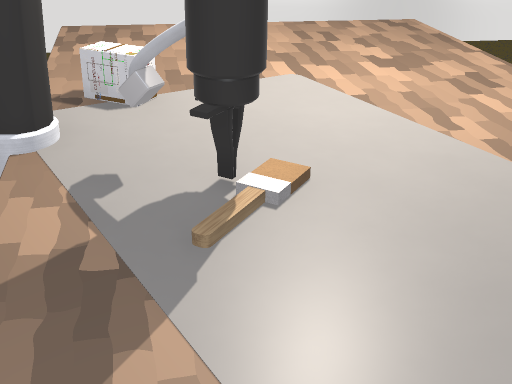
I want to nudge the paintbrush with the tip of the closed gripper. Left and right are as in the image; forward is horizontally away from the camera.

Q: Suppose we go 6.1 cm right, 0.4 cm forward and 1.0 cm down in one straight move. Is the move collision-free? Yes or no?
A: No
